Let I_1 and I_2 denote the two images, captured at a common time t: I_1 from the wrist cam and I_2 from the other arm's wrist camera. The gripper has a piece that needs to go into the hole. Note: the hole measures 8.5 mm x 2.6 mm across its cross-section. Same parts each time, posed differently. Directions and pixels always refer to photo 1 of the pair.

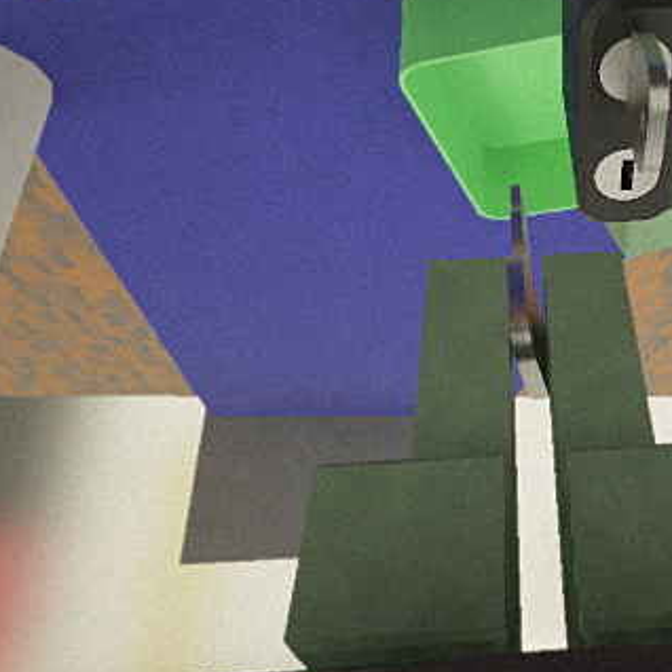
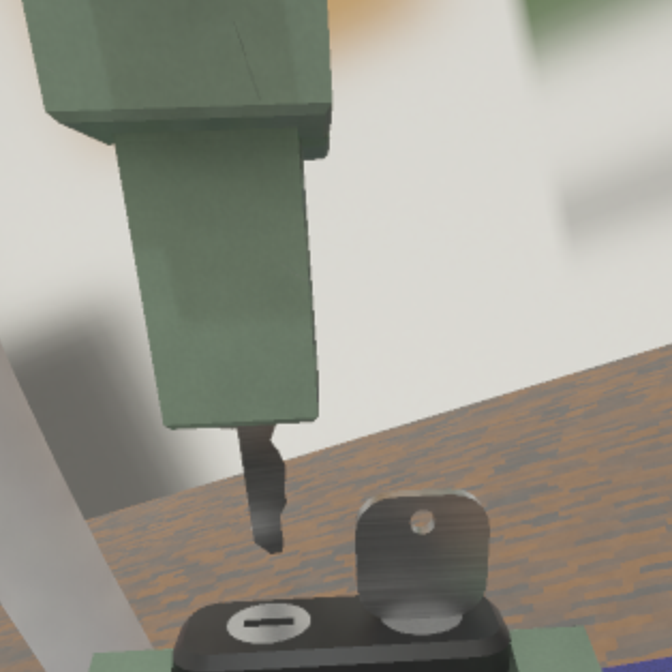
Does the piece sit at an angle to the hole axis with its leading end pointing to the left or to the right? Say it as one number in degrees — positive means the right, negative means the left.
-1.7

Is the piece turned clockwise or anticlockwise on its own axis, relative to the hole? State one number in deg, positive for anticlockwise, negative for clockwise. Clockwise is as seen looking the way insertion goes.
+9.8

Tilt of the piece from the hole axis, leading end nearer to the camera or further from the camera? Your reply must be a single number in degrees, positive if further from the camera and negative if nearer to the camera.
-2.1

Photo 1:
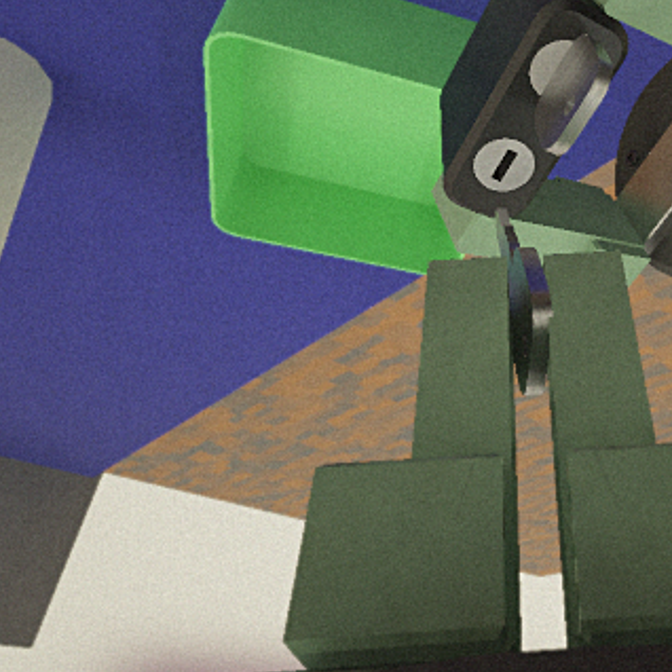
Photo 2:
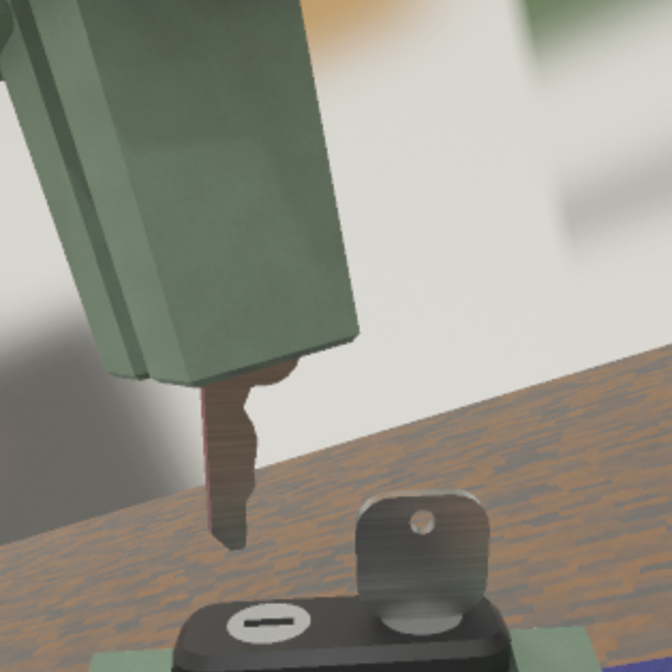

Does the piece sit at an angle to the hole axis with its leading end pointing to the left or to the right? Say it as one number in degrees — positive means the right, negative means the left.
-3.1

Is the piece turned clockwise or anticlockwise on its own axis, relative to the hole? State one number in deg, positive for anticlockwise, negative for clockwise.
+24.2

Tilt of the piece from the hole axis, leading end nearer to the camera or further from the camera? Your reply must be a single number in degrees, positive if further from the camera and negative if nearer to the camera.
+3.4

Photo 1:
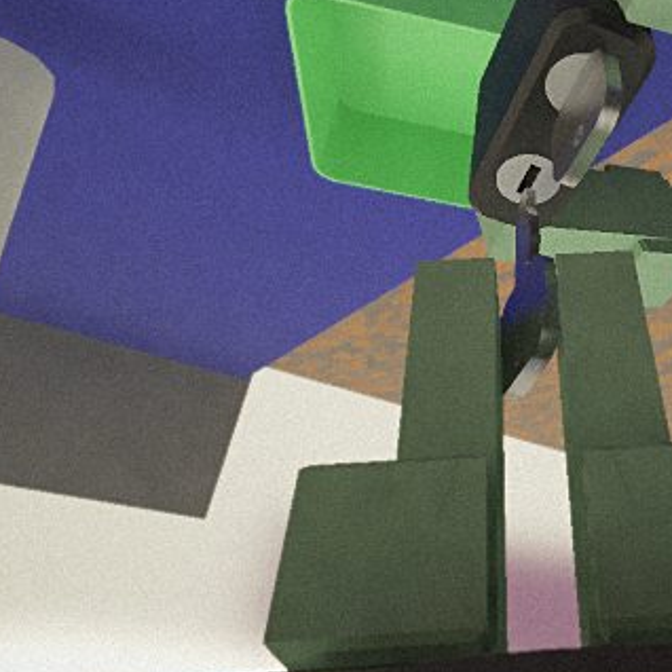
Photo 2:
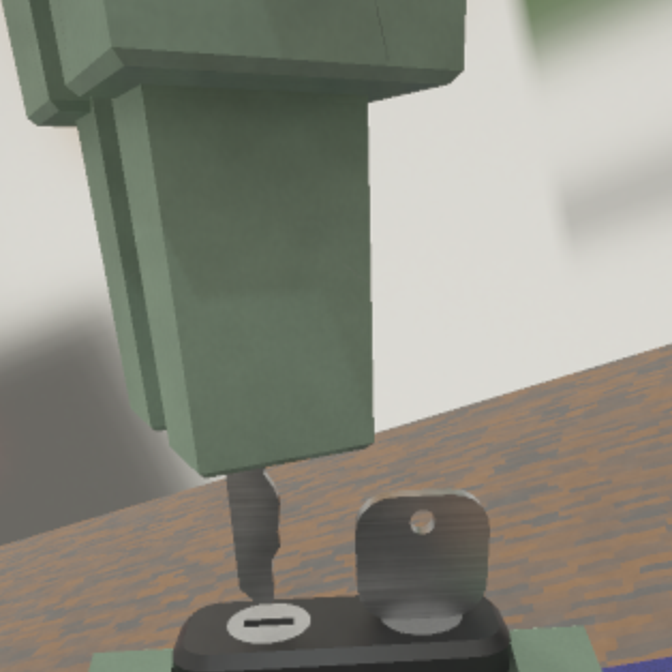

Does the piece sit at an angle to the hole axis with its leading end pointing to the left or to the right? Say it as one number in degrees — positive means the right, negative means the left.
-0.1

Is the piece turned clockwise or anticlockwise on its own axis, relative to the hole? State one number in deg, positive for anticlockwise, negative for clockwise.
0.0

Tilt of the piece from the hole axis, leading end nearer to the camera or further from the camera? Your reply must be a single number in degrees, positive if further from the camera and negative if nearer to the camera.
+0.2

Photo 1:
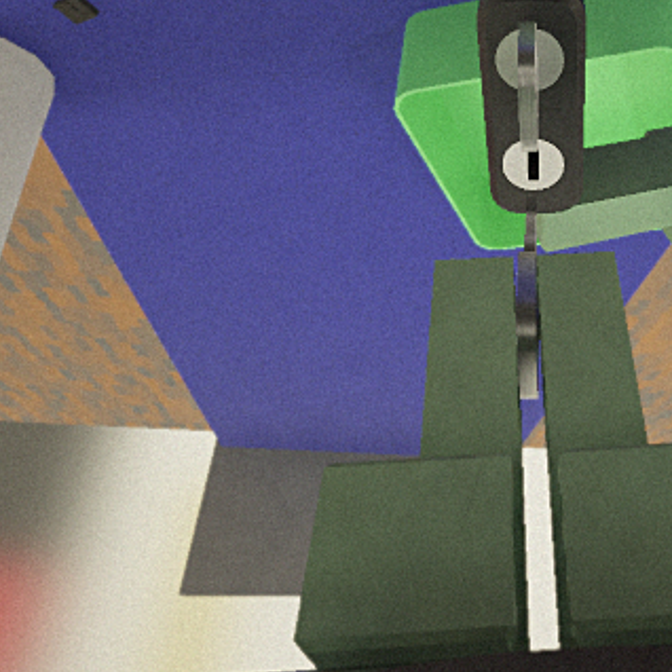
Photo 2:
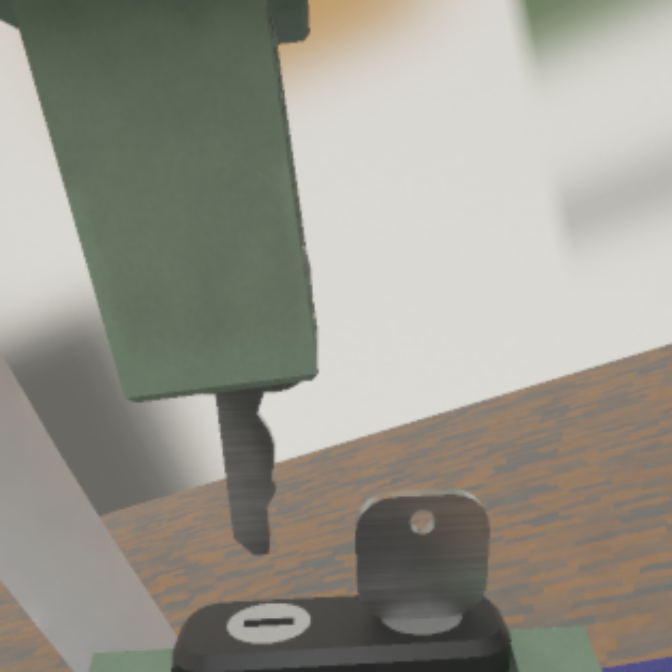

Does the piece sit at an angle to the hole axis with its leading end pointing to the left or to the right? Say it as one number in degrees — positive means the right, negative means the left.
+0.1

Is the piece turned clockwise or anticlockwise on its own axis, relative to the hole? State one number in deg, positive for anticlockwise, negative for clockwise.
0.0

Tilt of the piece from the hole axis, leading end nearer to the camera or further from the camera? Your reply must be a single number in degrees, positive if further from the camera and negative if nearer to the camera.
-0.2

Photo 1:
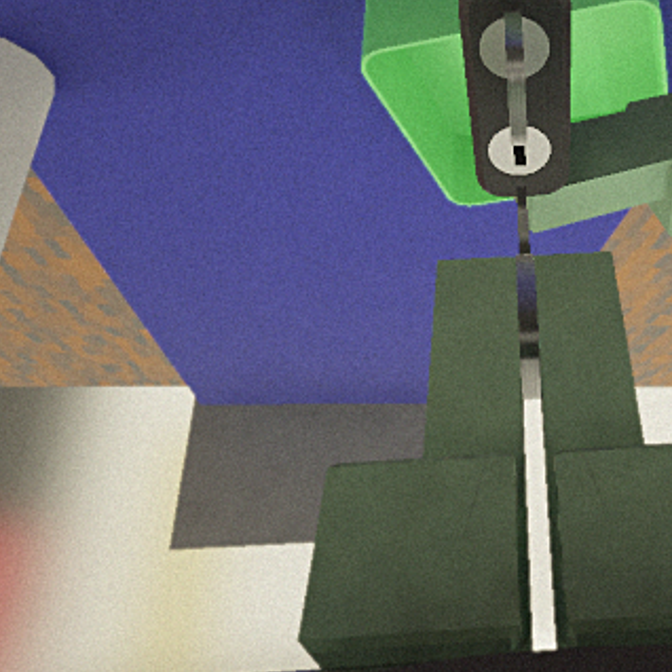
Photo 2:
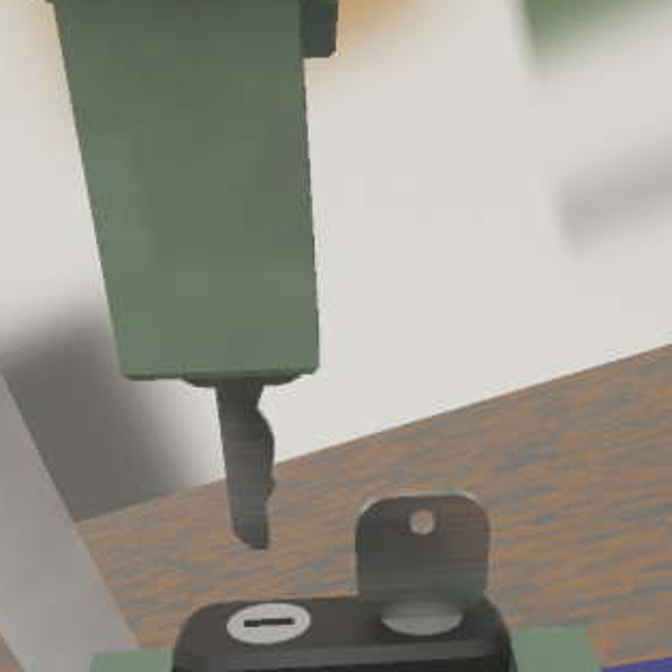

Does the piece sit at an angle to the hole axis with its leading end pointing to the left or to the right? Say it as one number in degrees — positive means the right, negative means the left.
0.0

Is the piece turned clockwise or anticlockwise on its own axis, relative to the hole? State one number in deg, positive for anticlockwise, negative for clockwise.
0.0

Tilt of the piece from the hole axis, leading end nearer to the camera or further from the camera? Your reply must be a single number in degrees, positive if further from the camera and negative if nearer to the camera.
0.0
